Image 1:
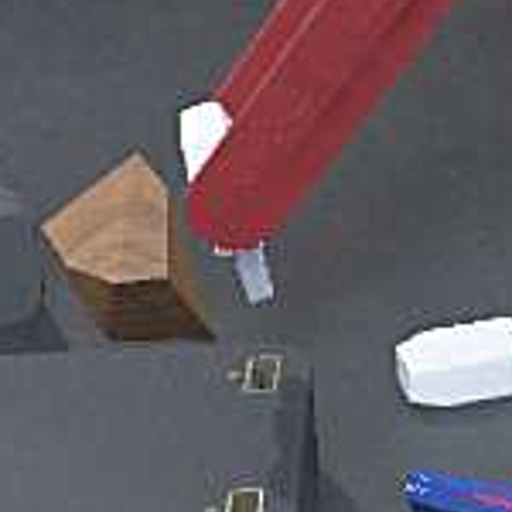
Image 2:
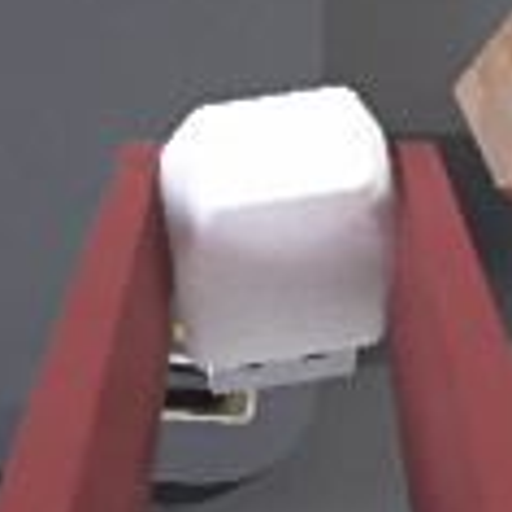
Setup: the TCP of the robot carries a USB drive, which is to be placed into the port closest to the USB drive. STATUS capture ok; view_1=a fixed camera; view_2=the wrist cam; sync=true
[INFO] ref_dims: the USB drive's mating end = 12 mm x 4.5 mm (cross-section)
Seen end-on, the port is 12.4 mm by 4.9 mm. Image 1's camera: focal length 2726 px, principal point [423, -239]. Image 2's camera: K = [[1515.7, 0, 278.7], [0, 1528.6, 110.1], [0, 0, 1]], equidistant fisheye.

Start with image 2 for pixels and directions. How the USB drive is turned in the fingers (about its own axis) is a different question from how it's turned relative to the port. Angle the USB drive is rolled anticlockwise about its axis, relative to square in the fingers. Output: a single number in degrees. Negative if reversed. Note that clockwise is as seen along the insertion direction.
+10
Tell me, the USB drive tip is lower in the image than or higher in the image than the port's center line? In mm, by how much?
0 mm
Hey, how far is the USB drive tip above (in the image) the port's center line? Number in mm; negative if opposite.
0
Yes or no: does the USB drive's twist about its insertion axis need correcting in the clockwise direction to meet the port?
Yes
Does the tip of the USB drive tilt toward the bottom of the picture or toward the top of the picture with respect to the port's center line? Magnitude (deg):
11° down
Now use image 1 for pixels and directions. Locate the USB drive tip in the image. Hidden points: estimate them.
[257, 281]
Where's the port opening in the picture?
[262, 374]
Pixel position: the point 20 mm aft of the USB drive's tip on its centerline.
[227, 193]
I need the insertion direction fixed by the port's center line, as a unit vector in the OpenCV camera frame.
[0.06, 0.96, 0.26]
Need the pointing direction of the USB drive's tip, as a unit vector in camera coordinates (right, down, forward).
[0.25, 0.87, 0.43]
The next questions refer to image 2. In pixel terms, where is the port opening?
[183, 388]
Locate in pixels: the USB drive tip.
[279, 360]
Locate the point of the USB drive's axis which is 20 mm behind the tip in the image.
[279, 256]
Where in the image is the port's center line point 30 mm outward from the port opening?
[236, 320]
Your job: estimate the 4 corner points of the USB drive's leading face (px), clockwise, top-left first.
[204, 347], [343, 325], [353, 373], [213, 396]
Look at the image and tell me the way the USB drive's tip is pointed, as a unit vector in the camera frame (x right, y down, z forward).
[0.00, 0.52, 0.85]
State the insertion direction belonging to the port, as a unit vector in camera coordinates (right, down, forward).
[-0.19, 0.34, 0.92]
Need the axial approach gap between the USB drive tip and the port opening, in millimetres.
16
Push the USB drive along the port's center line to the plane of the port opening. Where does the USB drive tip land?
[247, 391]
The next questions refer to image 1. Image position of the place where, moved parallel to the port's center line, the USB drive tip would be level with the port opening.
[264, 358]
